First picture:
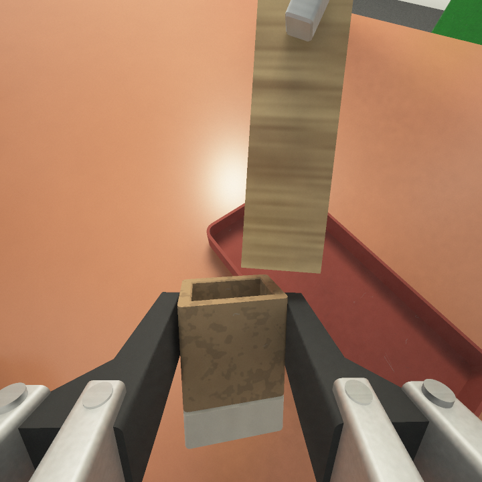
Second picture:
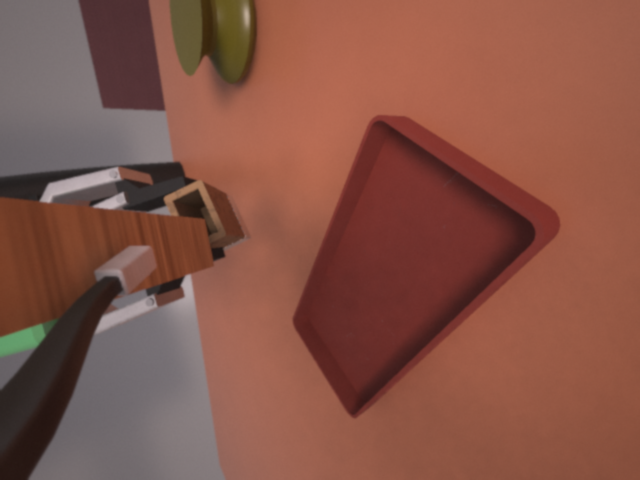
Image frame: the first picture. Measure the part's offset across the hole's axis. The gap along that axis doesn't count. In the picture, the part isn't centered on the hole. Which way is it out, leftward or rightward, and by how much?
Rightward, 16.7 mm

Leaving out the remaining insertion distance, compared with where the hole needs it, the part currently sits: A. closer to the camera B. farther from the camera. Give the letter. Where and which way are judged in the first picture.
B

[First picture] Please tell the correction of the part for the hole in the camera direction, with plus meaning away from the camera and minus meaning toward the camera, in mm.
-1.5 mm

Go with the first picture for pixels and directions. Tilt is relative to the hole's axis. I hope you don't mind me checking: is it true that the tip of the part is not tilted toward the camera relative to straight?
No

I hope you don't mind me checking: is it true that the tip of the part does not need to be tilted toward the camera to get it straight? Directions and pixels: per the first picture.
Yes

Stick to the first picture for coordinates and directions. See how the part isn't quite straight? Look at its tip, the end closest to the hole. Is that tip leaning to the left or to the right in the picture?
Left

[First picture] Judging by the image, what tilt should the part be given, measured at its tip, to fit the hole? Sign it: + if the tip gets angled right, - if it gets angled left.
3°

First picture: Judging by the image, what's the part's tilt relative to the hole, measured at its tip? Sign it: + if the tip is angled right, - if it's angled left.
-3°
